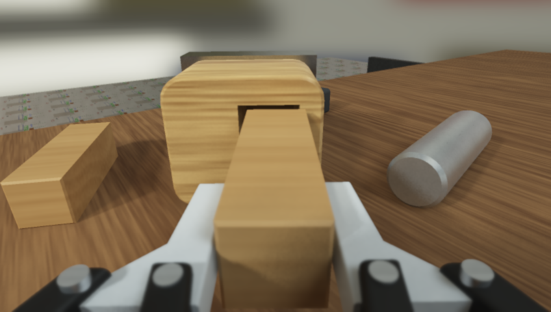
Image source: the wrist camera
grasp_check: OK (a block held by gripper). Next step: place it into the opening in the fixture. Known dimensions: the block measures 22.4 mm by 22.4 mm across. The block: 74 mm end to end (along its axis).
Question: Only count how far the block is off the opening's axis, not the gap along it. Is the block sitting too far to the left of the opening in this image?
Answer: No
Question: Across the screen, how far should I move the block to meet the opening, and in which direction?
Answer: 3.0 mm to the left
